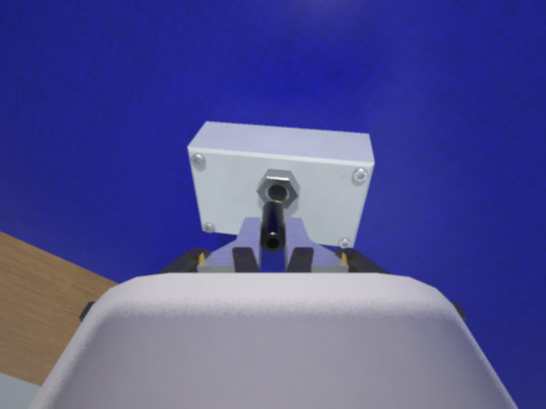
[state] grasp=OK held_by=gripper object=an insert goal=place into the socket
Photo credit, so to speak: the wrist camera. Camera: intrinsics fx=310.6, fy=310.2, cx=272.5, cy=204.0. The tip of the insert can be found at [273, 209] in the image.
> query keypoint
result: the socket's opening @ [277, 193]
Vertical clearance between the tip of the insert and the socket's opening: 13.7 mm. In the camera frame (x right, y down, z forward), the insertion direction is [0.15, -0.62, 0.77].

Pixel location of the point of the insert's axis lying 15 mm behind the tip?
[273, 229]

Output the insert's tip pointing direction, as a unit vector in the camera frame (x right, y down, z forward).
[0.00, -0.52, 0.86]

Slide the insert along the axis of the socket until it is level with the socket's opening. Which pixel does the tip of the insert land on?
[277, 191]

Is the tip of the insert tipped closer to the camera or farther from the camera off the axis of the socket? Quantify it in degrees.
9° farther

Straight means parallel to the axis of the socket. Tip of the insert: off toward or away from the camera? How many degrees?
Away, 9°

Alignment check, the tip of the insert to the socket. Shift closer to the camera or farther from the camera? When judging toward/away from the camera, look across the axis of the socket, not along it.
farther

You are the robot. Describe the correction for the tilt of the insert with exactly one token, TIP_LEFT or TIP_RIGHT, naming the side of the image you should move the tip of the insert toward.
TIP_RIGHT

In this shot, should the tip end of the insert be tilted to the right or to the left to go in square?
It should be tilted to the right.

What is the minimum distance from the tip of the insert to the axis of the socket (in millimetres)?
1.3
